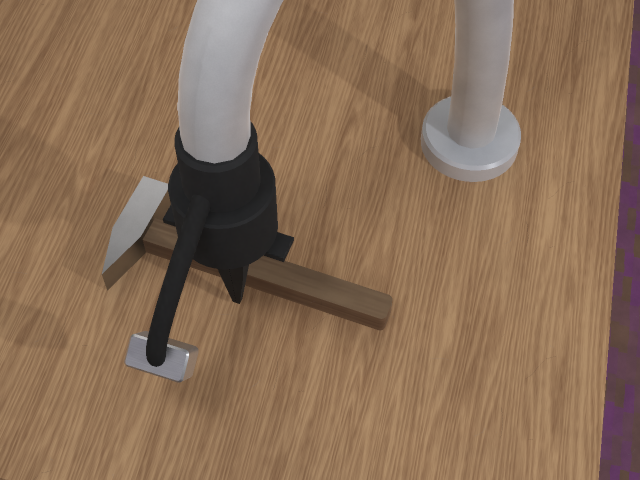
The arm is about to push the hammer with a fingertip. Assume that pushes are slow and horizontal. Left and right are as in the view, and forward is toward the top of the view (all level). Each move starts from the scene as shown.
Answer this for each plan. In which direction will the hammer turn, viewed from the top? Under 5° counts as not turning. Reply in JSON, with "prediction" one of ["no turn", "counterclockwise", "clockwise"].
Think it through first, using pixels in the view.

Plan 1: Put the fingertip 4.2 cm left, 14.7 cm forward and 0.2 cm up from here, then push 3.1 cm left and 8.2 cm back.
Center of mass: (153, 231)
Path: (198, 158) to (155, 234)
Looking along the push, its line passes 0.1 cm left of the center of mass.
That leaves almost no lever to turn it.
Answer: {"prediction": "no turn"}

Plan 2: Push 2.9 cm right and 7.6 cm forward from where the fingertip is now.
Center of mass: (153, 231)
Path: (237, 301) to (274, 225)
Looking along the push, its line passes 9.3 cm right of the center of mass.
Pushing on the right turns it counterclockwise.
Answer: {"prediction": "counterclockwise"}

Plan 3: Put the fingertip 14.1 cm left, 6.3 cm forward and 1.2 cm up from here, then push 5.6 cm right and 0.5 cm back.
Center of mass: (153, 231)
Path: (73, 229) to (139, 233)
Looking along the push, its line passes 0.7 cm right of the center of mass.
Pushing on the right turns it counterclockwise.
Answer: {"prediction": "counterclockwise"}

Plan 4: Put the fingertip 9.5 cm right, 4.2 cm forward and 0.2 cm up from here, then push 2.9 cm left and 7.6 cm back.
Center of mass: (153, 231)
Path: (351, 257) to (317, 337)
Looking along the push, its line passes 16.7 cm left of the center of mass.
Pushing on the left turns it clockwise.
Answer: {"prediction": "clockwise"}

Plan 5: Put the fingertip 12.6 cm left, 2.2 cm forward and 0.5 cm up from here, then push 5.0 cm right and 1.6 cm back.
Center of mass: (153, 231)
Path: (86, 274) to (144, 291)
Looking along the push, its line passes 5.7 cm right of the center of mass.
Pushing on the right turns it counterclockwise.
Answer: {"prediction": "counterclockwise"}
